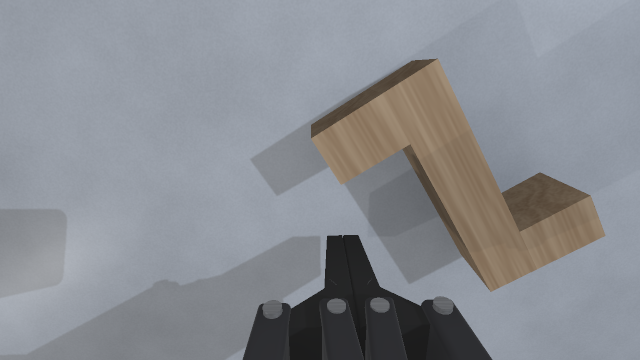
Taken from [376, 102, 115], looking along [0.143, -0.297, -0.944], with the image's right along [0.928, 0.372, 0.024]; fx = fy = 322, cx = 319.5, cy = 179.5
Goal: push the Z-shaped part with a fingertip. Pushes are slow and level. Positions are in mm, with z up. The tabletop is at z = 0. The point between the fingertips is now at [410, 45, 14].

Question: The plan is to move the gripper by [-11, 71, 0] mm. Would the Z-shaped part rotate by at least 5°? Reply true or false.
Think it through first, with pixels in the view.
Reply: The push goes from [342, 257] to [403, 51].
In the view, it goes mostly up.
The center of mass is at [452, 177]. Projected to the push's height, it's at [455, 180].
The push's line passes left of the center of mass.
Pushing up, left of the center of mass, turns it clockwise.
Answer: true

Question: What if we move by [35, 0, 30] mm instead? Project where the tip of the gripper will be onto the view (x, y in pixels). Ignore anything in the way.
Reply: [461, 351]

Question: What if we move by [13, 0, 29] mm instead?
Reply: [394, 329]

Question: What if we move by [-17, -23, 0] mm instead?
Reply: [277, 294]
